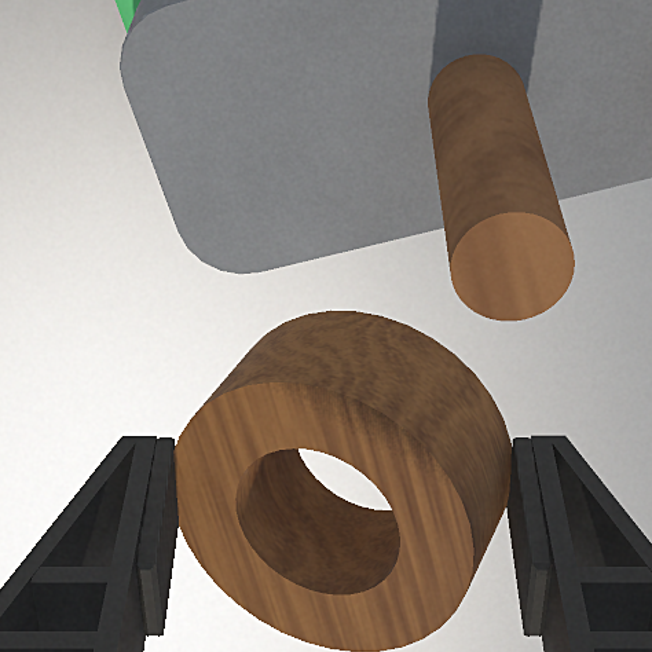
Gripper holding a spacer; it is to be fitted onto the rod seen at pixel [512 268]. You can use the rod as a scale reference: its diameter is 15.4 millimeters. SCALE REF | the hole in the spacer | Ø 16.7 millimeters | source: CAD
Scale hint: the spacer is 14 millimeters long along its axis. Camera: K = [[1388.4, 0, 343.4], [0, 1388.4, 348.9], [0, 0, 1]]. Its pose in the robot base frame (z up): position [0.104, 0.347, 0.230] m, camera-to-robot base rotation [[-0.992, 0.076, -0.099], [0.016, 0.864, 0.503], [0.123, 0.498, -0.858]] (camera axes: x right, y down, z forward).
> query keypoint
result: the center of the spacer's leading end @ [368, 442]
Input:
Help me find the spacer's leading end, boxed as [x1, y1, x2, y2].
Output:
[232, 309, 514, 563]

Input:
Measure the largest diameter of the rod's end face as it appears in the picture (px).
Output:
125 px

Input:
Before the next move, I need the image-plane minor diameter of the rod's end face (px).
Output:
107 px

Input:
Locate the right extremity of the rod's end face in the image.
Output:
[574, 260]

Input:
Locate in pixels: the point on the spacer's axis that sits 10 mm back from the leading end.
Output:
[332, 498]

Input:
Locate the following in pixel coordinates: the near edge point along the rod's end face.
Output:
[507, 212]

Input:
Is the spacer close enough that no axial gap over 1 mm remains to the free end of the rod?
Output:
No

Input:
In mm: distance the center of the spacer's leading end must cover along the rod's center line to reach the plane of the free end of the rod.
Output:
36 mm

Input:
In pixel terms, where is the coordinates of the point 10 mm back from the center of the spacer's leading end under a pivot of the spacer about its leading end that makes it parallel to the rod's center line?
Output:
[370, 503]

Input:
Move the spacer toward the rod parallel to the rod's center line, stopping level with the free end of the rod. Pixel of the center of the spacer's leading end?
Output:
[364, 272]

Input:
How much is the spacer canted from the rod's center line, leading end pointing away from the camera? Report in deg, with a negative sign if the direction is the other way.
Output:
+4

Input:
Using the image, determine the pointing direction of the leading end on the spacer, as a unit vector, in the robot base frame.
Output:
[-0.47, -0.01, -0.88]

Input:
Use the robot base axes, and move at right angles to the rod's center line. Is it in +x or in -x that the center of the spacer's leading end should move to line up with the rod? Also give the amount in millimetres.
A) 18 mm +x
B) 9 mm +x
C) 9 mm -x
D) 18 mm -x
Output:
D

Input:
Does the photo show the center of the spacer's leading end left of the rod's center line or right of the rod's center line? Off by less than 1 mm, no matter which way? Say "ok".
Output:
Left

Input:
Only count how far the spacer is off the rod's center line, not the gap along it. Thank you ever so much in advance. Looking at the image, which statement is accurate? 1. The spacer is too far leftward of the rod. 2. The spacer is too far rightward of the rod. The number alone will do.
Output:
1

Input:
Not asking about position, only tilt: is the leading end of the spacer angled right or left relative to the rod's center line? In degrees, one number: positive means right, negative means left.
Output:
+21

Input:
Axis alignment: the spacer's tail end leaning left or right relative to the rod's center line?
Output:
Left

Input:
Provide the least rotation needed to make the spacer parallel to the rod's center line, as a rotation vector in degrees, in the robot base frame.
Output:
[-1, -21, 1]
